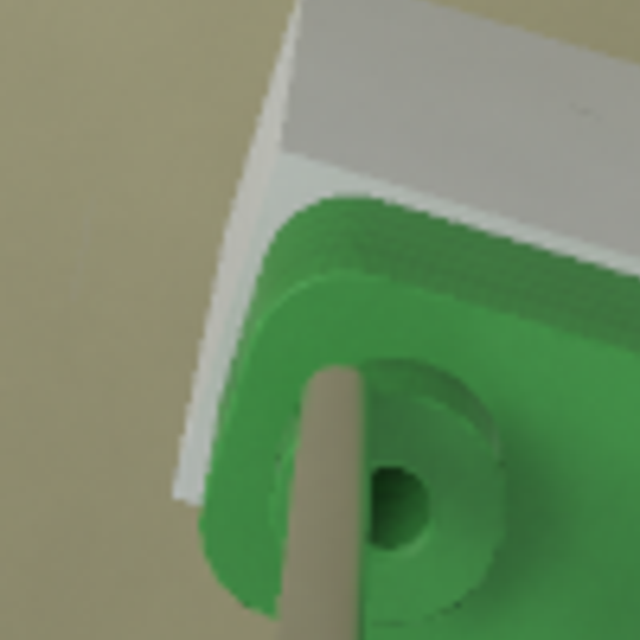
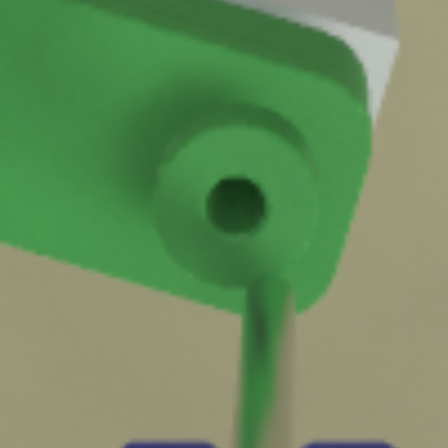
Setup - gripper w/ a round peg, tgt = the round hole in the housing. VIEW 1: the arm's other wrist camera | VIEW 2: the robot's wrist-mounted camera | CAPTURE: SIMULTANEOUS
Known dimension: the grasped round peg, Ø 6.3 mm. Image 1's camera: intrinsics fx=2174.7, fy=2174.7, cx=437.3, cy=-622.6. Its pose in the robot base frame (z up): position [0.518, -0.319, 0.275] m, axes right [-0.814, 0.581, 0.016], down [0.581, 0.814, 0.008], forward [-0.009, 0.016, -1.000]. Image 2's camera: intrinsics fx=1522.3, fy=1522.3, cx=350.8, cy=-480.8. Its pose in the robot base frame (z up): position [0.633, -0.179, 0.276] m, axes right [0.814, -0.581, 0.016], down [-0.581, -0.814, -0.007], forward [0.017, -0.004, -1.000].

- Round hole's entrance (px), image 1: (389, 512)
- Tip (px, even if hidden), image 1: (338, 397)
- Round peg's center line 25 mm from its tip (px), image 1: (324, 582)
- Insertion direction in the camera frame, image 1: [-0.02, -0.01, 1.00]
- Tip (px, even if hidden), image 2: (270, 299)
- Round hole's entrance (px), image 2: (235, 207)
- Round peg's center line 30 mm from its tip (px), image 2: (263, 428)
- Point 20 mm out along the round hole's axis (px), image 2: (224, 289)
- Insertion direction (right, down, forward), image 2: [-0.02, 0.01, 1.00]
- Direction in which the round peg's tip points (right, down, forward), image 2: [-0.03, 0.07, 1.00]
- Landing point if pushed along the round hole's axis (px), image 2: (270, 294)
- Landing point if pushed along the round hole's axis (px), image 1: (339, 389)
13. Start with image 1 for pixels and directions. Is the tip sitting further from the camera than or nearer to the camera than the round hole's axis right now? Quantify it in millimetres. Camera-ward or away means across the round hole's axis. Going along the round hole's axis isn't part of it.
Nearer, 10 mm
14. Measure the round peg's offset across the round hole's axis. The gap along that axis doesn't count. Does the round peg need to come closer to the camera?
No.
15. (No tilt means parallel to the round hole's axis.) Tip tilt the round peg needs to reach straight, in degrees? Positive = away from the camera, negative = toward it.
+4°
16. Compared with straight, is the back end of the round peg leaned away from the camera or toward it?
Away from the camera
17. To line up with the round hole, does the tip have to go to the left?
No
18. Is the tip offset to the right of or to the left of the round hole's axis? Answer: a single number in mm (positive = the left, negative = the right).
5
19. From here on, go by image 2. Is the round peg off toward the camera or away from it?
away
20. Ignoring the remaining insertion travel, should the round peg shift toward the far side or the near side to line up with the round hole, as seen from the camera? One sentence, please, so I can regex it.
It should shift toward the near side.
